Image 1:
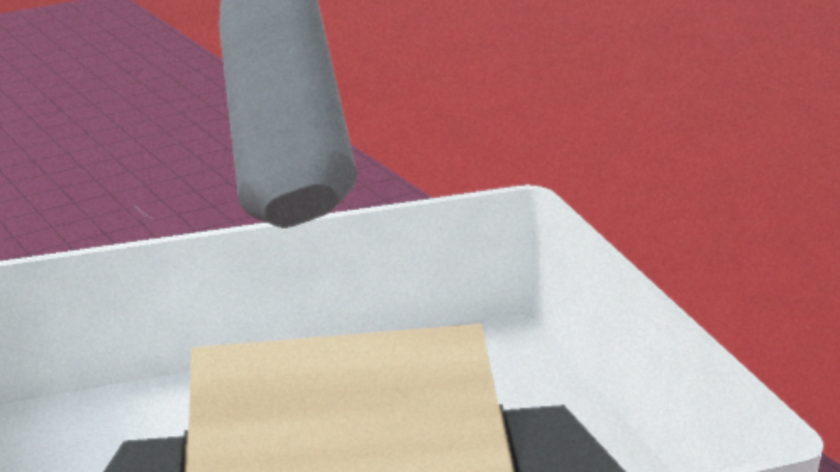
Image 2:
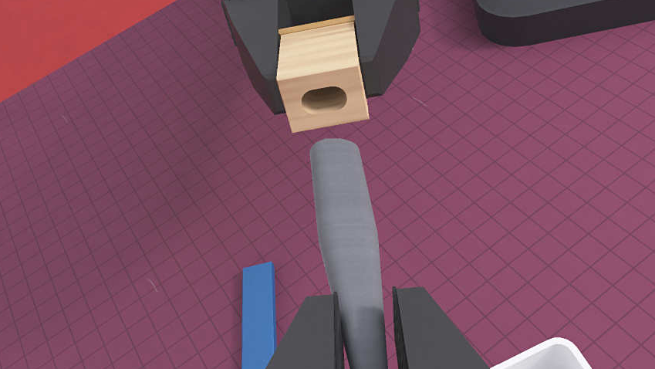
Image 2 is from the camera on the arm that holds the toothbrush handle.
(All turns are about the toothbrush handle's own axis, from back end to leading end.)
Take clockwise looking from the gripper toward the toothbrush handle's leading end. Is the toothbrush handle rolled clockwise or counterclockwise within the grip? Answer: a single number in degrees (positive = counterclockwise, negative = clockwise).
-9
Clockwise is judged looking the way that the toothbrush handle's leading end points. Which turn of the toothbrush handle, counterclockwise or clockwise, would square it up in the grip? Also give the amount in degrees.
counterclockwise, 9 degrees
